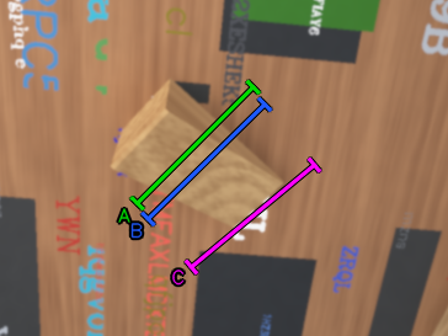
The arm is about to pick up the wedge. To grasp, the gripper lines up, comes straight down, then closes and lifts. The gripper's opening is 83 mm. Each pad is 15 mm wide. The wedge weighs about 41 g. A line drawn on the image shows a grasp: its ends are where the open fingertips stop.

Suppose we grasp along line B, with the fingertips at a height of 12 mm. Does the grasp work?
Yes.
